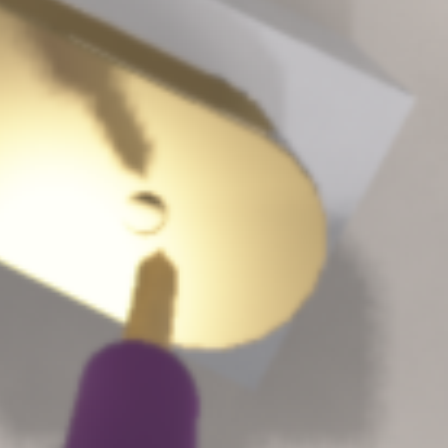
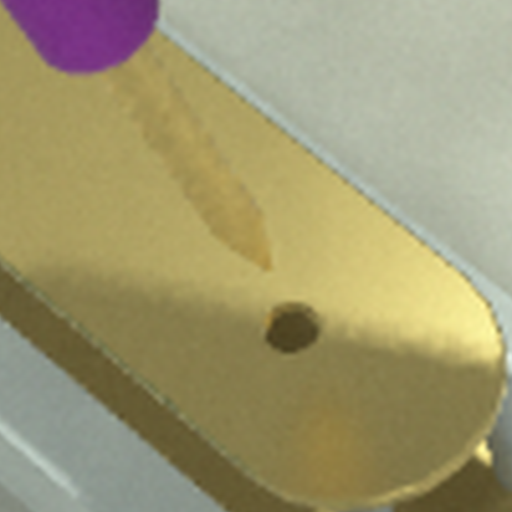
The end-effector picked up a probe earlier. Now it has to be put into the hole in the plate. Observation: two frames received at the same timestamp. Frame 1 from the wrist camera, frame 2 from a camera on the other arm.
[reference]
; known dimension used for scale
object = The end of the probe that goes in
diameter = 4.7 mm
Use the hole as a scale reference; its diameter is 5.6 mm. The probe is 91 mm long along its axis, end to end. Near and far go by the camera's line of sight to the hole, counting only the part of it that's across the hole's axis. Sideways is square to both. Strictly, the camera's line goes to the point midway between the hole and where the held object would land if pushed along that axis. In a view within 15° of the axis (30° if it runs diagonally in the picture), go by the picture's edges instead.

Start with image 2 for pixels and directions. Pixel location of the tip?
[269, 268]

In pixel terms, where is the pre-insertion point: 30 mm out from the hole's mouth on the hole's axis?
[212, 147]

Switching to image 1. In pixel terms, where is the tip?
[160, 250]

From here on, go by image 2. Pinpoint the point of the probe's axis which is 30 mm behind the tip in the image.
[125, 60]

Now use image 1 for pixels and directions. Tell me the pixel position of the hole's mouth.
[144, 213]

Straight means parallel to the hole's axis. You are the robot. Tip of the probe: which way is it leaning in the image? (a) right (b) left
a

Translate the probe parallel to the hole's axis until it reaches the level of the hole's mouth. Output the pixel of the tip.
[149, 215]

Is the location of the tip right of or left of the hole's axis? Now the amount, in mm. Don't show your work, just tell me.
0 mm

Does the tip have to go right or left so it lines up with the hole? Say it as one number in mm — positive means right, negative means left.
0

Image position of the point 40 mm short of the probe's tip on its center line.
[134, 423]

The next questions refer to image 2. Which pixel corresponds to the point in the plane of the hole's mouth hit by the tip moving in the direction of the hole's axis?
[296, 330]

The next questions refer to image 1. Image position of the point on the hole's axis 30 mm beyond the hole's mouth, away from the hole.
[177, 320]

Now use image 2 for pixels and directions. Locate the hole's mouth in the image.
[291, 327]

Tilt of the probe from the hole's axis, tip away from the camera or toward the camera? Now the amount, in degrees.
Toward, 6°
